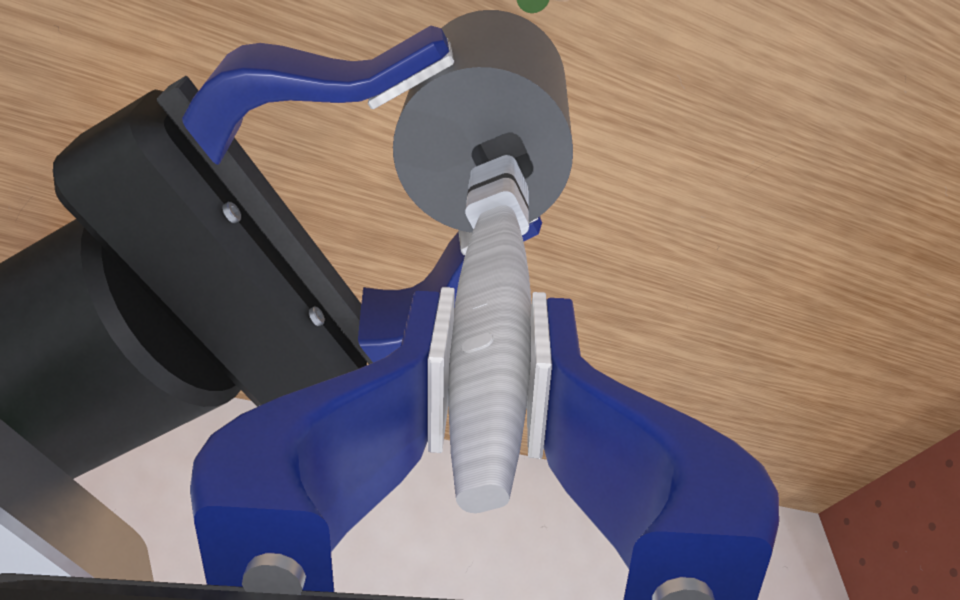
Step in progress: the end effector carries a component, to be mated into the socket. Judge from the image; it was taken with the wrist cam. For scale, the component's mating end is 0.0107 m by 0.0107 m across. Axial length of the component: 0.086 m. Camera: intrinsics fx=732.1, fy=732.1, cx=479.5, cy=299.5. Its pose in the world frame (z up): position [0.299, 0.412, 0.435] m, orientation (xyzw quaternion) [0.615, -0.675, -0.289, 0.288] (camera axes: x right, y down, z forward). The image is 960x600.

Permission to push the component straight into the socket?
Yes. It's lined up and straight, so slide it straight in.
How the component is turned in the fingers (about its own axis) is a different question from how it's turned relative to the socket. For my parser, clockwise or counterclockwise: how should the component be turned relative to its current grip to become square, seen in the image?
clockwise
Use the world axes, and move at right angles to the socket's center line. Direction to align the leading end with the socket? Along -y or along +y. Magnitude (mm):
0.4 mm -y
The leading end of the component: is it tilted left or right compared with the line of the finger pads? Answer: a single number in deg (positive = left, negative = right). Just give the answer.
0
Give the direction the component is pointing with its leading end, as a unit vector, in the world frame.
[-0.21, -0.06, -0.98]
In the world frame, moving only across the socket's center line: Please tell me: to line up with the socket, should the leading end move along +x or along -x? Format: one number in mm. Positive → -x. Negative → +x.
0.4
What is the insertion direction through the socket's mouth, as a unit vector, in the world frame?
[-0.20, -0.07, -0.98]
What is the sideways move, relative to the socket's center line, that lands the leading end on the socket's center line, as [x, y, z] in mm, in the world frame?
[-0.4, -0.4, 0.1]
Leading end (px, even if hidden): (499, 180)
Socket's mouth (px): (502, 162)
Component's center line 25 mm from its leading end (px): (496, 241)
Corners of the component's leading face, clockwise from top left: (468, 170), (511, 152), (529, 191), (487, 207)
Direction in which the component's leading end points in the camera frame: [0.05, -0.59, 0.80]
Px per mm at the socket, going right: 4.3
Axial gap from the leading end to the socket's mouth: 9.9 mm
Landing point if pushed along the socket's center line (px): (500, 160)
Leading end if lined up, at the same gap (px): (501, 182)
